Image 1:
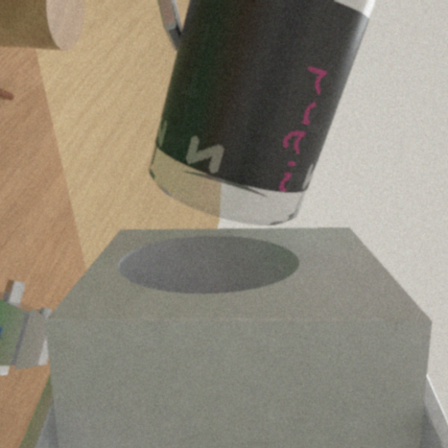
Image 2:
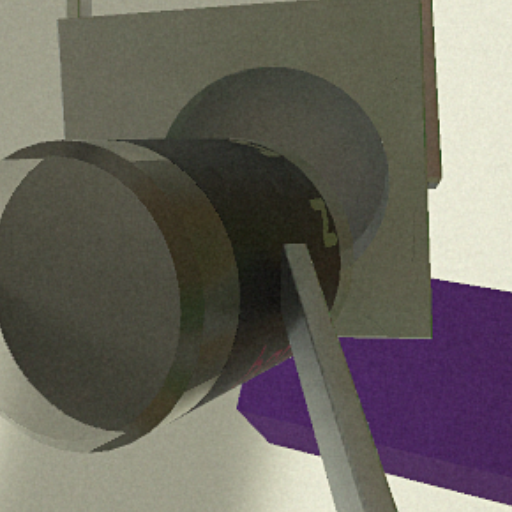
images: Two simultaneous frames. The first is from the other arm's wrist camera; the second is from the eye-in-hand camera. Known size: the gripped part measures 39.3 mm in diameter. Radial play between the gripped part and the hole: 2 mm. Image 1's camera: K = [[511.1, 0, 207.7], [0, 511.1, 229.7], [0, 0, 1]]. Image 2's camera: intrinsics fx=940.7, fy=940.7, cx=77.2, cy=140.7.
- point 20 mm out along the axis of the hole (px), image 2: (260, 195)
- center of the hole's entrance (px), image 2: (269, 180)
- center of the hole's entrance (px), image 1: (208, 259)
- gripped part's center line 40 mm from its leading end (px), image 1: (271, 33)
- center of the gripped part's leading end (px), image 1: (222, 195)
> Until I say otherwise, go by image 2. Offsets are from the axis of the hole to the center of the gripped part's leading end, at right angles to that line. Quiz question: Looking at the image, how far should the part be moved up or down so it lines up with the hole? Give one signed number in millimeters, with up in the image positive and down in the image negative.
+10.7 mm
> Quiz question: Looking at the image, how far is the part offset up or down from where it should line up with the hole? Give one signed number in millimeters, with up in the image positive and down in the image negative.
-10.7 mm
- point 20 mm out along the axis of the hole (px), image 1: (206, 177)
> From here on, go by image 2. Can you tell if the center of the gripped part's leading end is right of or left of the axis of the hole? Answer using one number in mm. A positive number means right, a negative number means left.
-2.6
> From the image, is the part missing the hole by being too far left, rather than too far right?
Yes
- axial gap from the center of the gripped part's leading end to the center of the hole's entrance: 13.6 mm
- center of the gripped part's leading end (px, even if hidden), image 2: (247, 249)
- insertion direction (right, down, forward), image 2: [0.28, -0.08, 0.96]
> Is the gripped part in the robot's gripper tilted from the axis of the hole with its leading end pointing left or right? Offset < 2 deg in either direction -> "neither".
right
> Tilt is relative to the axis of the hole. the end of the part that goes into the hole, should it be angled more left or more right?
left
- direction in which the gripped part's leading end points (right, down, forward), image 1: [-0.27, 0.90, 0.34]
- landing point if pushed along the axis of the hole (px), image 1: (222, 247)
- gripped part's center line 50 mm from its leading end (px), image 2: (97, 286)
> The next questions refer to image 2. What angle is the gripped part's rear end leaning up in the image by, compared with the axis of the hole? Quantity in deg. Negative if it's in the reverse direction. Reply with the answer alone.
4
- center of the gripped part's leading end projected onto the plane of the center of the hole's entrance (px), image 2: (254, 235)
